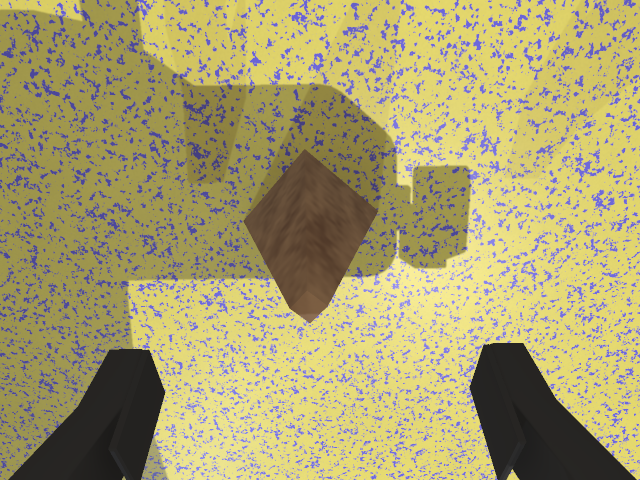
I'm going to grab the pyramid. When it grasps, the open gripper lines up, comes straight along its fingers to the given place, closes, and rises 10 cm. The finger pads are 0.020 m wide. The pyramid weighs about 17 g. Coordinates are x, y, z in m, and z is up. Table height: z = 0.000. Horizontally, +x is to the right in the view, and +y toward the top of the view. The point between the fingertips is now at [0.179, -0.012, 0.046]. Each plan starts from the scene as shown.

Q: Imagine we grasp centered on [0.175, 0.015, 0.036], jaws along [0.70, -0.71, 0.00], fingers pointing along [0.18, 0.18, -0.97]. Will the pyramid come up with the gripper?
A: Yes

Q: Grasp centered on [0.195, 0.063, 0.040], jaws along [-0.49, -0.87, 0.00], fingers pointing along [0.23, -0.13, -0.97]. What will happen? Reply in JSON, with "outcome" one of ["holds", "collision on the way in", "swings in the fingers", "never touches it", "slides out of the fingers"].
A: {"outcome": "collision on the way in"}

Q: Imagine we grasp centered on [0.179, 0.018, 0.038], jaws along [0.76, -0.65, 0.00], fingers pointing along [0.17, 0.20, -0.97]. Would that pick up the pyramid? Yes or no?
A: Yes

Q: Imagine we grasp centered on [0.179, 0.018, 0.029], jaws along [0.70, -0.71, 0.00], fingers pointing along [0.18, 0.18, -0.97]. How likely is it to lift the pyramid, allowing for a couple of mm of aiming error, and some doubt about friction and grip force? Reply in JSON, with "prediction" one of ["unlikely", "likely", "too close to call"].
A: {"prediction": "likely"}

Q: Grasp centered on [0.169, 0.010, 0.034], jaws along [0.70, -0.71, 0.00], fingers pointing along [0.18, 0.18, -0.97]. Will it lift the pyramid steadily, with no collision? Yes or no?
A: Yes

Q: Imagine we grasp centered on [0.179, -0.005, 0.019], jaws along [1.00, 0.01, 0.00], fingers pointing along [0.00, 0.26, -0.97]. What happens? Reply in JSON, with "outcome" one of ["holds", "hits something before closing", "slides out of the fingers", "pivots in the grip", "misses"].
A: {"outcome": "slides out of the fingers"}

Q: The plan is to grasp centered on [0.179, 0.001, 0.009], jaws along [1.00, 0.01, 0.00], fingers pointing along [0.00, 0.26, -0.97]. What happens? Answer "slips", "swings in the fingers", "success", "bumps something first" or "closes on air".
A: slips

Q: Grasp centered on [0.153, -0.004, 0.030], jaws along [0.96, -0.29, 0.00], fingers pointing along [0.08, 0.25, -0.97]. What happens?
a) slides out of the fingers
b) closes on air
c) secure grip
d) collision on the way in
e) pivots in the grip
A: b

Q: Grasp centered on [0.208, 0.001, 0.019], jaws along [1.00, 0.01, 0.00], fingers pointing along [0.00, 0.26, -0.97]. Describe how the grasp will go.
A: A finger catches its edge, and pushes it aside.

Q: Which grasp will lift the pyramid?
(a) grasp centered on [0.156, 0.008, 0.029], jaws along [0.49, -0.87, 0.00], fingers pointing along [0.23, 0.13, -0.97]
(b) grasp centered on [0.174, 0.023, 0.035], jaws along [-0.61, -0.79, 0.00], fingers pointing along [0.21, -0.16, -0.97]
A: (b)

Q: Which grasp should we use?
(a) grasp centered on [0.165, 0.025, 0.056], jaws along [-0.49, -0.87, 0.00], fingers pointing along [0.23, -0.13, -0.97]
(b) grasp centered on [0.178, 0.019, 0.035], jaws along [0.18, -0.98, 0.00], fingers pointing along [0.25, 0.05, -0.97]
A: (b)
